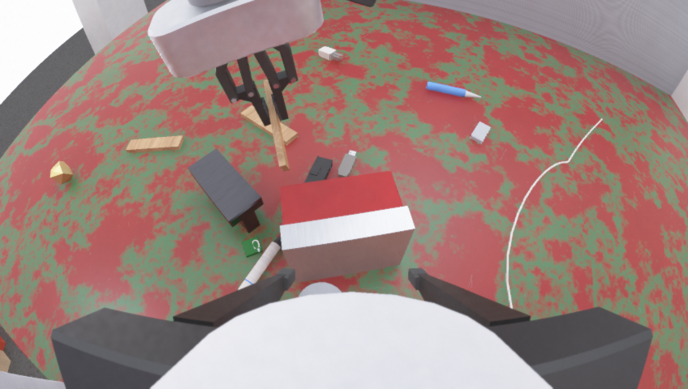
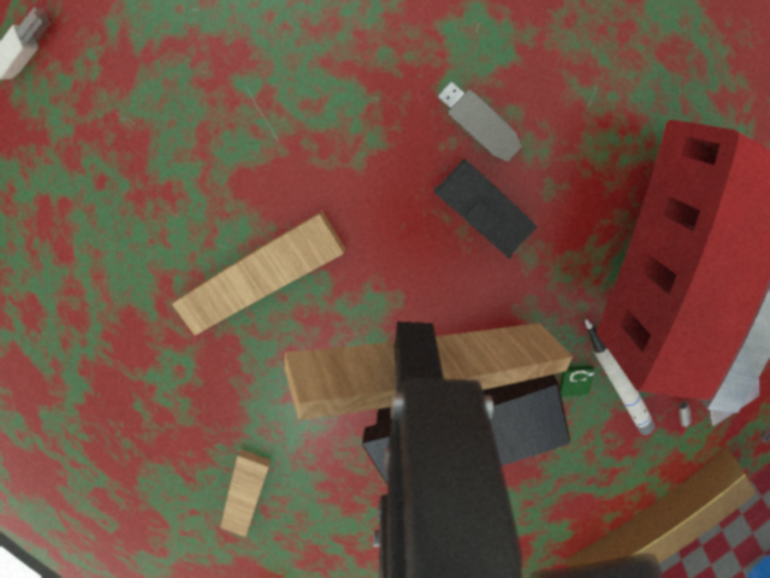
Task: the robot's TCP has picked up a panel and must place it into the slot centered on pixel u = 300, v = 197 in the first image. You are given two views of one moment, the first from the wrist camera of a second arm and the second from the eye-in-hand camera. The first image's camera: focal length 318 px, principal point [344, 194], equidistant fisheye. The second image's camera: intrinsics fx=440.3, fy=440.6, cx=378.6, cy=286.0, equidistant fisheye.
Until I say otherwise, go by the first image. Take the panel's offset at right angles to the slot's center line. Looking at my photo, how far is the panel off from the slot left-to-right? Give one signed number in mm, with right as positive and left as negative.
-10.9 mm

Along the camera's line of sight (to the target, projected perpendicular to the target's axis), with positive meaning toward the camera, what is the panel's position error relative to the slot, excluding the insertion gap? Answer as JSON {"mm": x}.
{"mm": 1.9}

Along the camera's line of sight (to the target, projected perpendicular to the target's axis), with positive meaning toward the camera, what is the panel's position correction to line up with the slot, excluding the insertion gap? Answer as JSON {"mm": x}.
{"mm": -1.9}

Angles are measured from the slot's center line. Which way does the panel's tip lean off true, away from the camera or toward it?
Away

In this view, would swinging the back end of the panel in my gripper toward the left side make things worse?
Yes

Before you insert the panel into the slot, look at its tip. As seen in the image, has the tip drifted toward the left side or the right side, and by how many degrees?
The right side, 6 degrees

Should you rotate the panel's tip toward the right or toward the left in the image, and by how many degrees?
Toward the left, 6°
